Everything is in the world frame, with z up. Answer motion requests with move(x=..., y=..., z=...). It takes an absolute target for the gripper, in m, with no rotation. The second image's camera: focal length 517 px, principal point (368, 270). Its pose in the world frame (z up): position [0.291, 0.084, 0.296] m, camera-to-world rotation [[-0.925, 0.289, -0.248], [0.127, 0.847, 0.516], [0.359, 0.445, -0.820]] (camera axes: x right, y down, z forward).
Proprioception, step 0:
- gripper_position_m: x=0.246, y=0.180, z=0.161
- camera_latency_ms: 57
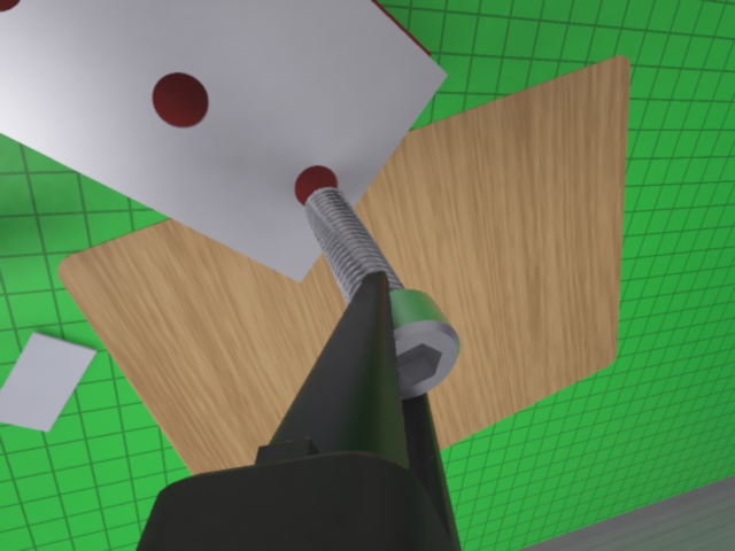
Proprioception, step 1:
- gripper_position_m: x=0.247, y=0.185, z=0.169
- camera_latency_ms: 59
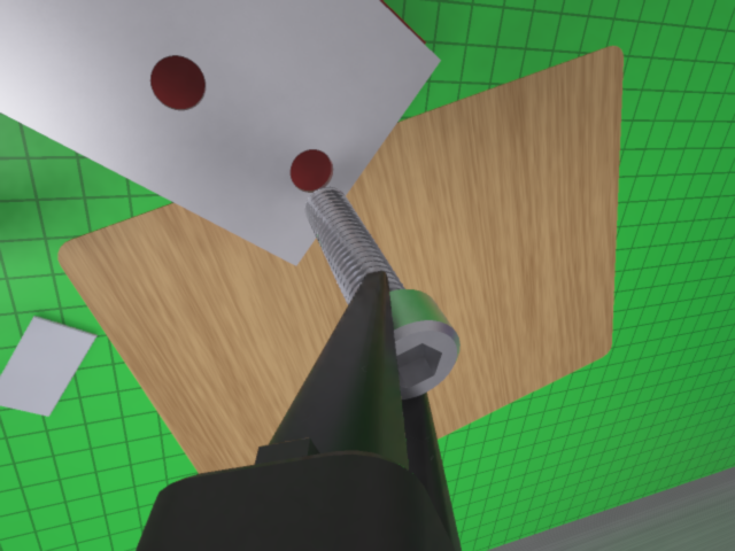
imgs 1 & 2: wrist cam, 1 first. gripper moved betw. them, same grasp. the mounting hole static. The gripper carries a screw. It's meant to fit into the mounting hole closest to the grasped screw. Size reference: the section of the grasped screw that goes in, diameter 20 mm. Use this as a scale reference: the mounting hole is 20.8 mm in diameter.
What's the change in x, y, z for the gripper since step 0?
x=0.001, y=0.005, z=0.008
